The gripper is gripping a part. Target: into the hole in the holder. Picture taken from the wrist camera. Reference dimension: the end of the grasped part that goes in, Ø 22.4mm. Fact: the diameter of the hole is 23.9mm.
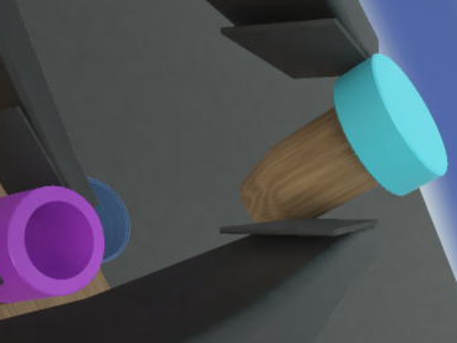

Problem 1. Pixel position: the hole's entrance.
(61,239)
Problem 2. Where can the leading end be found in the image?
(260,202)
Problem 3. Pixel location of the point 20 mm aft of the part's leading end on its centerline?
(316,169)
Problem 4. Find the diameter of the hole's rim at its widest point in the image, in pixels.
79
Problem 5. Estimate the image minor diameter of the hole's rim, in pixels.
69
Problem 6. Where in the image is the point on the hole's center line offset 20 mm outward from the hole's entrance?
(114,229)
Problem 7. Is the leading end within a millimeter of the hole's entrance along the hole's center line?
No
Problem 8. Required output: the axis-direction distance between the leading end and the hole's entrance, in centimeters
6.4
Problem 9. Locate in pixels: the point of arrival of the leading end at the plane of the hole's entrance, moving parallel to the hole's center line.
(79,236)
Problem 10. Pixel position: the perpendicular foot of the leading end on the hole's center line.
(248,204)
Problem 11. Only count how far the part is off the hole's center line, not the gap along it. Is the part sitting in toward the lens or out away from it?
out
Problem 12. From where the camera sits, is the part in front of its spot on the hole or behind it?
behind
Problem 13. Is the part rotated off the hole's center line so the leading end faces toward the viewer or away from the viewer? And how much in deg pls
7° away
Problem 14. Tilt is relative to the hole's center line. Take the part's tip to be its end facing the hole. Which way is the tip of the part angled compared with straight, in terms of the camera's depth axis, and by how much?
Away from the camera, 7°
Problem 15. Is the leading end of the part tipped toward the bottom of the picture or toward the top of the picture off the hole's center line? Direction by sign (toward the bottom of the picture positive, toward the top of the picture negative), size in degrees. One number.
+16
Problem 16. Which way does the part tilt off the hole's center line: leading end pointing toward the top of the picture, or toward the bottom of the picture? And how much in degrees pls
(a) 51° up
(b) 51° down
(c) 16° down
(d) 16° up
c
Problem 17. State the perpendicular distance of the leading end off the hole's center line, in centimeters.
0.6
